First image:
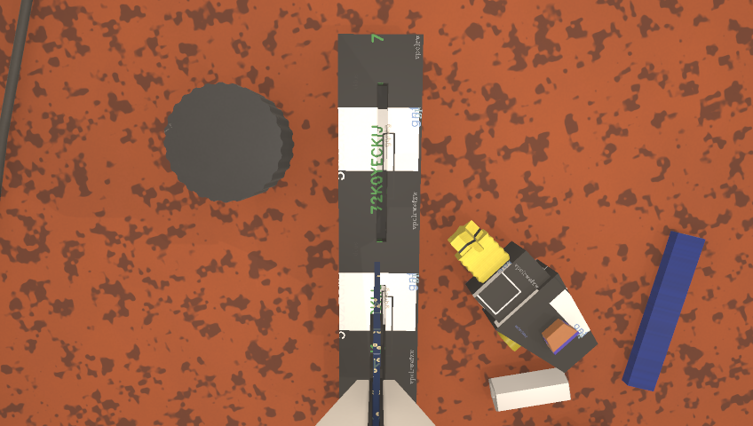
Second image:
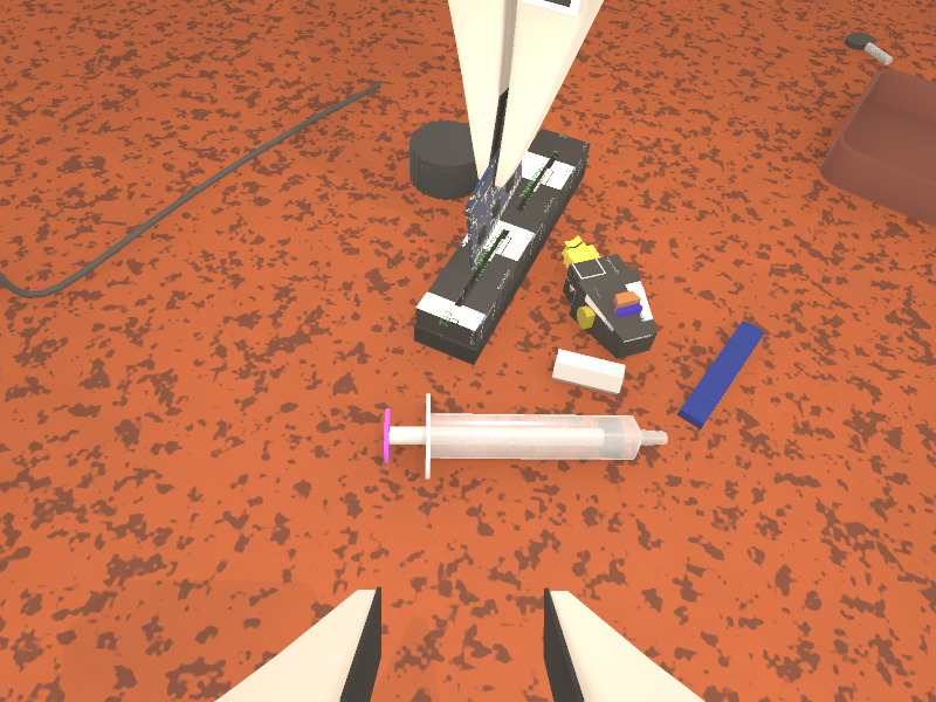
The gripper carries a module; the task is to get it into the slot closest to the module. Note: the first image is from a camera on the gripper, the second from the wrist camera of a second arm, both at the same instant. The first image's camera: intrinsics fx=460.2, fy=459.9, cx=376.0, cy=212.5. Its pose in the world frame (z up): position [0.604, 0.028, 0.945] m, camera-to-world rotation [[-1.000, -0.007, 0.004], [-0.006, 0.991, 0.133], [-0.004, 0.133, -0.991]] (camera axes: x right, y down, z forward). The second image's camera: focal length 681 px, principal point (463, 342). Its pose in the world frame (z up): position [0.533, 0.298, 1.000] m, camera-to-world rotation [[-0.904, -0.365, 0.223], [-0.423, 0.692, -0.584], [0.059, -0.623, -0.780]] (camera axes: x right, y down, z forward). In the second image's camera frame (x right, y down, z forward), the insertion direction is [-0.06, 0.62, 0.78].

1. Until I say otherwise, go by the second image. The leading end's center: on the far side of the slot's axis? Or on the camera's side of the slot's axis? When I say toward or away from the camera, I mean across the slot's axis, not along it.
Far side

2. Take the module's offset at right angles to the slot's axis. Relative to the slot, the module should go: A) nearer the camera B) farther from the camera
A

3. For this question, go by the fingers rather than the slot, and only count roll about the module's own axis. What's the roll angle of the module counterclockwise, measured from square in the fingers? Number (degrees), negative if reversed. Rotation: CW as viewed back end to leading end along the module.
0

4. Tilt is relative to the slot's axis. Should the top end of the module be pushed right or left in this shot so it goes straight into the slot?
Right.

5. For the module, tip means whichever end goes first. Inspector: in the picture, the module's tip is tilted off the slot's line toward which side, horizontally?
Right

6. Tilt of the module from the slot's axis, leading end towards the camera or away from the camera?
Away

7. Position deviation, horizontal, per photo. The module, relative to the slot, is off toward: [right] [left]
Right

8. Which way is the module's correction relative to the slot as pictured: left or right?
Left

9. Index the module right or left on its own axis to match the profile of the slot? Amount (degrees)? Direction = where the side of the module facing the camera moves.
0°
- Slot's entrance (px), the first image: (380, 357)
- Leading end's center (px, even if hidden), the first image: (376, 332)
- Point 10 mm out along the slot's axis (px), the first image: (380, 371)
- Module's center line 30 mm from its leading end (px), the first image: (375, 404)
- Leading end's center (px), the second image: (496, 221)
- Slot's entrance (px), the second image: (483, 265)
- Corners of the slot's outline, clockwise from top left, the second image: (503, 228), (509, 231), (460, 307), (454, 304)
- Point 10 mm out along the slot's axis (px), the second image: (485, 248)
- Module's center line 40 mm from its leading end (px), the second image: (496, 157)
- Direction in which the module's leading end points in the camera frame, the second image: [0.05, 0.43, 0.90]
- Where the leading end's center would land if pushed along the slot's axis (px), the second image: (493, 243)
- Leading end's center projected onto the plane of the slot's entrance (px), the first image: (376, 317)

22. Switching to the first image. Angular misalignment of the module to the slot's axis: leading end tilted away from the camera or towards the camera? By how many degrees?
Towards, 14°

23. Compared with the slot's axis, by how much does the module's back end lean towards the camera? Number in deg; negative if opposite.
-14
